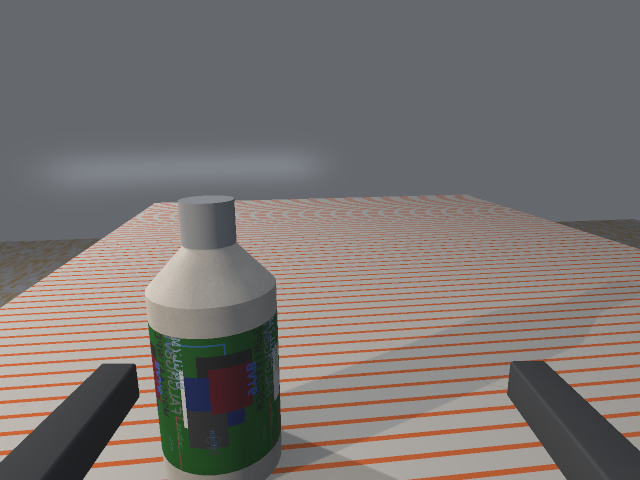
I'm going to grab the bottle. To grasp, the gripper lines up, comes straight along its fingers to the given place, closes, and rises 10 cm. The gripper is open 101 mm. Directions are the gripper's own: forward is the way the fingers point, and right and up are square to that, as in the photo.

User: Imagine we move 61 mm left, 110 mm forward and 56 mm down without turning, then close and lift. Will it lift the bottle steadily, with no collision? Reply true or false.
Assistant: true

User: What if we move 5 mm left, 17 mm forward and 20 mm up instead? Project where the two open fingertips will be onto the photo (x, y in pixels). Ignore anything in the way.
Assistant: (136, 290) and (474, 288)

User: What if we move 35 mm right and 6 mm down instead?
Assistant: (267, 401) and (634, 399)

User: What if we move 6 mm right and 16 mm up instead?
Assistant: (154, 327) and (538, 325)

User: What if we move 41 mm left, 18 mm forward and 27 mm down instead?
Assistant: (45, 424) and (353, 422)
